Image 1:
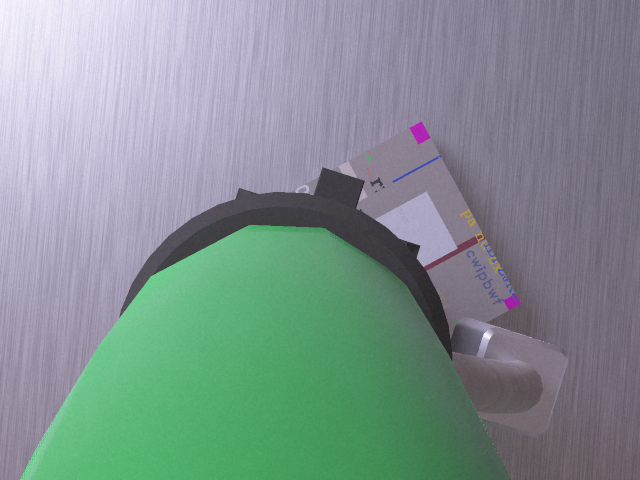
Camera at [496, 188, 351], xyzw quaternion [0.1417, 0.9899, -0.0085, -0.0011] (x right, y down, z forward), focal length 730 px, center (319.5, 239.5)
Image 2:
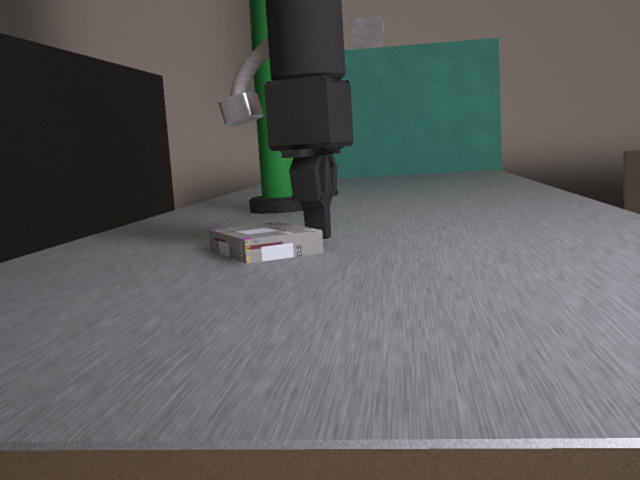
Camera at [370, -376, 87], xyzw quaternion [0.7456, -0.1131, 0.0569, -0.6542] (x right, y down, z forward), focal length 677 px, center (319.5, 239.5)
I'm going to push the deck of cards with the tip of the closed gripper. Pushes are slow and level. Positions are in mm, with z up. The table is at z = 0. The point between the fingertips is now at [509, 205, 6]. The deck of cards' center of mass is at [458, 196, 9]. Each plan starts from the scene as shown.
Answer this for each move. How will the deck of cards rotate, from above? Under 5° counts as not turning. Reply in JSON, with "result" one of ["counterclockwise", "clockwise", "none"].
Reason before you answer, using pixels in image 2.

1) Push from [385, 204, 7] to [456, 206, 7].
Center of mass: [263, 240]
Path: [176, 250] to [259, 242]
Looking along the push, its line passes 10 mm left of the center of mass.
Pushing on the left turns it clockwise.
Answer: {"result": "clockwise"}

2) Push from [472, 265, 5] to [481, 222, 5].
Center of mass: [263, 240]
Path: [266, 234] to [284, 239]
Looking along the push, its line passes 28 mm left of the center of mass.
Pushing on the left turns it clockwise.
Answer: {"result": "clockwise"}

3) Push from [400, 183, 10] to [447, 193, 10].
Center of mass: [263, 240]
Path: [196, 248] to [251, 241]
Looking along the push, its line passes 1 mm right of the center of mass.
That leaves almost no lever to turn it.
Answer: {"result": "none"}

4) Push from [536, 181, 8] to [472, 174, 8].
Center of mass: [263, 240]
Path: [355, 236] to [285, 244]
Looking along the push, its line passes 24 mm left of the center of mass.
Pushing on the left turns it clockwise.
Answer: {"result": "clockwise"}

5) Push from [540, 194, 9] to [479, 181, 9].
Center of mass: [263, 240]
Path: [355, 232] to [290, 240]
Looking along the push, its line passes 20 mm left of the center of mass.
Pushing on the left turns it clockwise.
Answer: {"result": "clockwise"}
